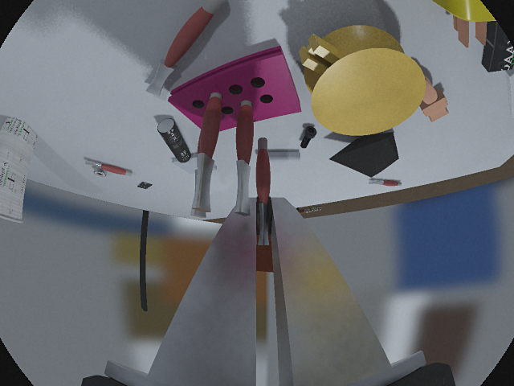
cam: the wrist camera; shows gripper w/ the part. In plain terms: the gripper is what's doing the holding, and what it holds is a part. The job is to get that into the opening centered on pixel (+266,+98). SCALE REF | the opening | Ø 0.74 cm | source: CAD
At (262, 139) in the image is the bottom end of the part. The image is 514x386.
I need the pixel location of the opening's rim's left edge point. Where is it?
(259, 99)
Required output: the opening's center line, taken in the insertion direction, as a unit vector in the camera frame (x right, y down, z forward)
[0.00, -0.96, 0.28]
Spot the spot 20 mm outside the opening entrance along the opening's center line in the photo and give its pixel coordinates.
(267, 126)
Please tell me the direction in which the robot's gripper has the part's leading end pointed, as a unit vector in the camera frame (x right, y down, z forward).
[0.00, -0.96, 0.28]
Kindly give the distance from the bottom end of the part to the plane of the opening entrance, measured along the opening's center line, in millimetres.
7.6 mm
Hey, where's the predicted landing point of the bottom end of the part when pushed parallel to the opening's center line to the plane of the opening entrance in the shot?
(262, 131)
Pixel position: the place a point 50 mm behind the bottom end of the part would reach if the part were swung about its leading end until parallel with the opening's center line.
(263, 212)
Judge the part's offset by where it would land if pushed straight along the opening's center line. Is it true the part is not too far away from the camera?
No
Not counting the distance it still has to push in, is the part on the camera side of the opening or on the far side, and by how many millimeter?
On the far side, 32.1 mm.
